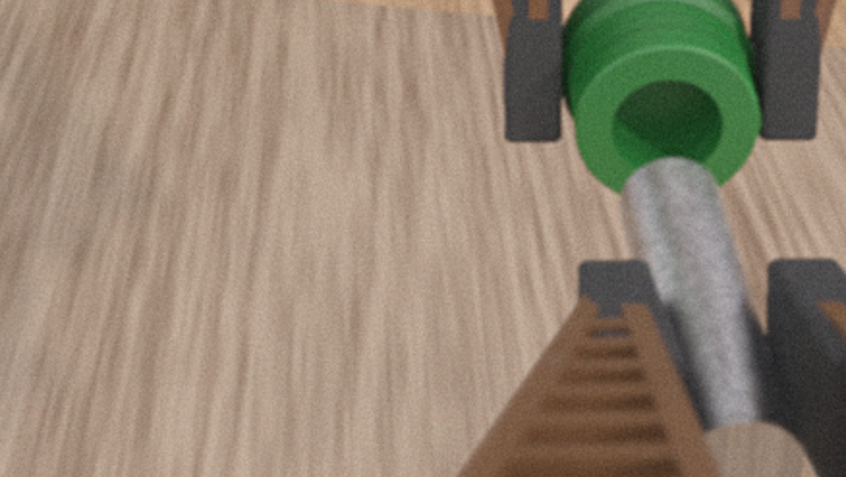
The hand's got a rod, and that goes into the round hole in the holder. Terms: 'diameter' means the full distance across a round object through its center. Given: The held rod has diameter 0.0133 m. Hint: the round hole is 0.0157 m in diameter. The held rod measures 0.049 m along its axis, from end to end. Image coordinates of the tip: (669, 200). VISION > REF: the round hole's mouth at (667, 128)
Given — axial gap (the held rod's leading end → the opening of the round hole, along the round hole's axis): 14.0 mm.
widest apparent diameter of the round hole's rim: 113 px
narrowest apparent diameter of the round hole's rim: 95 px
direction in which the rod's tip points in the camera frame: [-0.08, -0.52, 0.85]
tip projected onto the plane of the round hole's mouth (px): (659, 144)
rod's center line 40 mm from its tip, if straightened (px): (704, 406)
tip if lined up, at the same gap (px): (677, 183)

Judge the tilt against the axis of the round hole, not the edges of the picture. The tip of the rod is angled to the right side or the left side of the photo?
It is angled to the left side.

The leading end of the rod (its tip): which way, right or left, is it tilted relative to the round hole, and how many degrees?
Left, 3°

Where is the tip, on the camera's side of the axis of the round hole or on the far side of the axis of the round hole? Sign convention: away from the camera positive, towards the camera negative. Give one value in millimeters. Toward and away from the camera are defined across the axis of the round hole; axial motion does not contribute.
2.4

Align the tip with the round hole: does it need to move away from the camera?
no

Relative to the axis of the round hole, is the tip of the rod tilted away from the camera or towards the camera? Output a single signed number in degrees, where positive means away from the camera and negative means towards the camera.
-1

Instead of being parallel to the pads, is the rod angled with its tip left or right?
left
